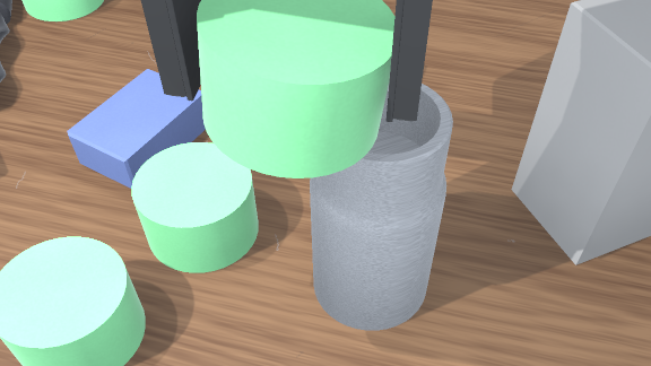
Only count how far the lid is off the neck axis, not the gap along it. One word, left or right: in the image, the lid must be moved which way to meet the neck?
right
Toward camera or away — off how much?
11.3 mm toward the camera.
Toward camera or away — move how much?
11.3 mm away from the camera.
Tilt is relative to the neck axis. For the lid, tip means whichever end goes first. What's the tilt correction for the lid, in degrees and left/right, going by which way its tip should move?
6.4° right
